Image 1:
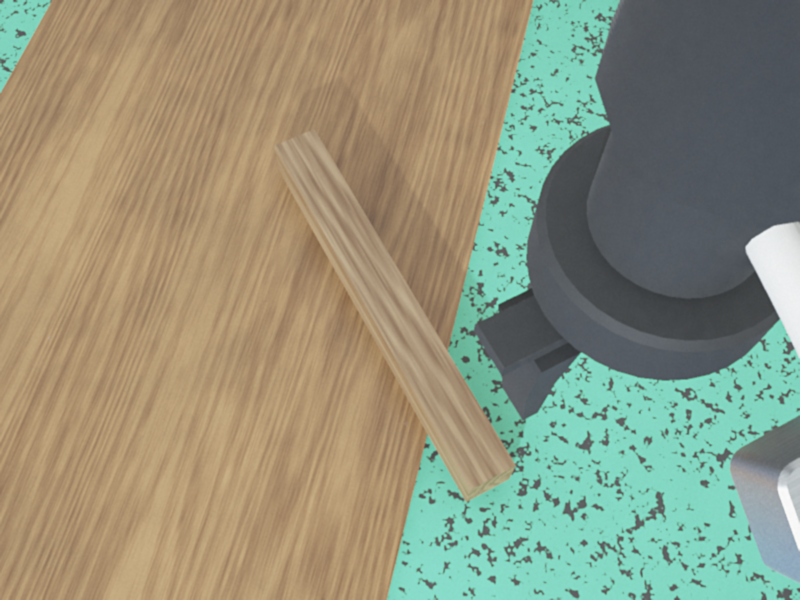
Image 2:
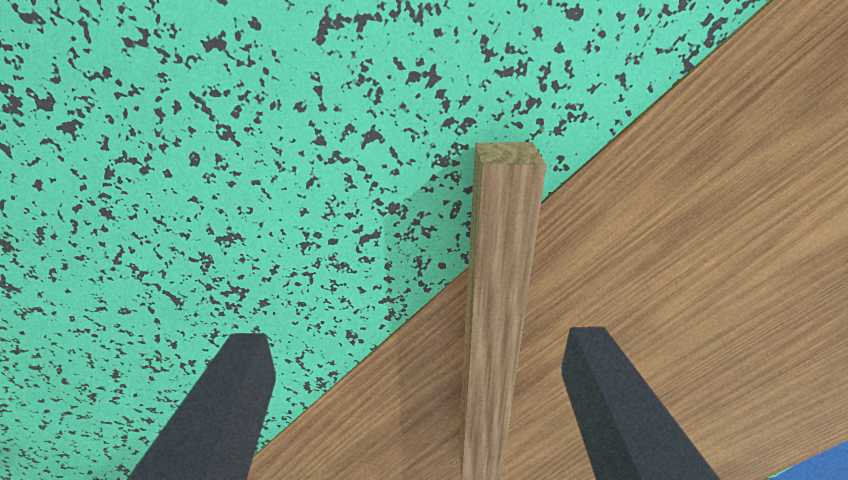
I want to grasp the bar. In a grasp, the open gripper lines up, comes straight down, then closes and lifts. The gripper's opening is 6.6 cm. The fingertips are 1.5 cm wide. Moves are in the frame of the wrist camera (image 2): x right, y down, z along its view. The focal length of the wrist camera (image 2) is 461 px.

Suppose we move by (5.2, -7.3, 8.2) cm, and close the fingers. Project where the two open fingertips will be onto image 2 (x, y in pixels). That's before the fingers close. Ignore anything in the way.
(468, 120) and (631, 118)

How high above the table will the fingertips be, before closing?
1.5 cm

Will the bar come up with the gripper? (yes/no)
no
